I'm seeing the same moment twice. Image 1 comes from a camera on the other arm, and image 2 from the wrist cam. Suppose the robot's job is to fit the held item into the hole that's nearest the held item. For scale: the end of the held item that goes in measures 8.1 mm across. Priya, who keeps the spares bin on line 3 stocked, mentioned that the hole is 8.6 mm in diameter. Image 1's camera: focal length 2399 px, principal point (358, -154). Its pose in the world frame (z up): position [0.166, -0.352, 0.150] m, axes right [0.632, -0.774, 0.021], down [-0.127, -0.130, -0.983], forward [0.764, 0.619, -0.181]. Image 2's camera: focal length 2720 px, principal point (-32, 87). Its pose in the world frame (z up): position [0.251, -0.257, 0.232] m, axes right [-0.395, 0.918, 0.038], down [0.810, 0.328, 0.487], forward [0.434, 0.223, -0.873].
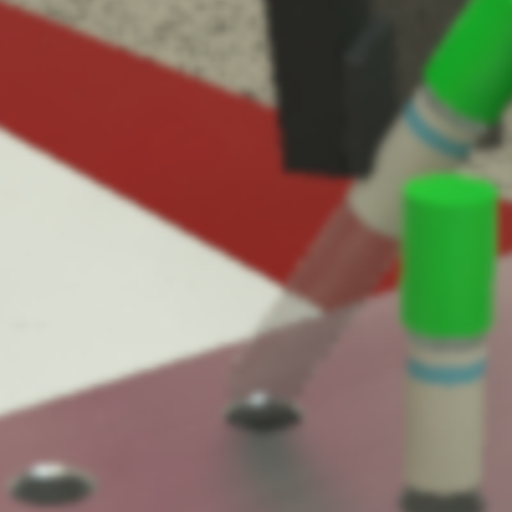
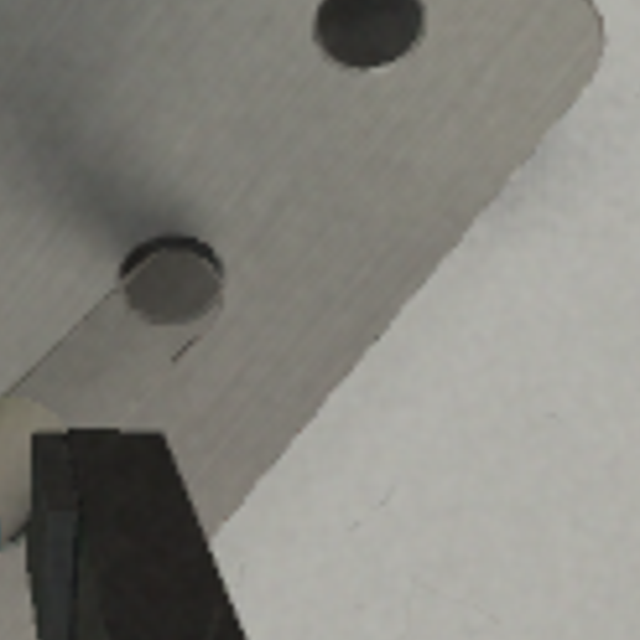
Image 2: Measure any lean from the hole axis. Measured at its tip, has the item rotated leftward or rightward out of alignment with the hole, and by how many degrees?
Rightward, 30°

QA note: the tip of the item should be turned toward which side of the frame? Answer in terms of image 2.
Left

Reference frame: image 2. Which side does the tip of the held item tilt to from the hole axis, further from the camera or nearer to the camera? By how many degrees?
further, 11 degrees

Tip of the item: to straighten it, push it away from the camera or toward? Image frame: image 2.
Toward

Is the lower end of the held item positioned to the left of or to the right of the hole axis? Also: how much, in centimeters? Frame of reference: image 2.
right, 0.20 cm

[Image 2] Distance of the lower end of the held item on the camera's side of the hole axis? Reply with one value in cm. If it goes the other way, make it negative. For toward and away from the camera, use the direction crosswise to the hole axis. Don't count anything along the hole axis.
0.05
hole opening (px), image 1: (263, 414)
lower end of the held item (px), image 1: (245, 408)
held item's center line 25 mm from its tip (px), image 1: (357, 246)
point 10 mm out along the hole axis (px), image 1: (264, 330)
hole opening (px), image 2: (171, 280)
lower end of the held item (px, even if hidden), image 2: (195, 276)
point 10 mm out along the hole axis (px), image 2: (184, 346)
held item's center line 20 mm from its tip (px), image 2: (87, 383)
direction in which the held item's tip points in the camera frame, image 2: [0.49, -0.37, 0.79]
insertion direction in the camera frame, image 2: [-0.04, -0.49, 0.87]
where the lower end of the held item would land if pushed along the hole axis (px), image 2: (194, 271)
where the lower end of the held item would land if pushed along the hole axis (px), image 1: (245, 415)

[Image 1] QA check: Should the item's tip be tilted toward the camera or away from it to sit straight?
The tip should be tilted 14° toward the camera.

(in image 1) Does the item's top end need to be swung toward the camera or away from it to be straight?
The top end needs to be swung away from the camera.
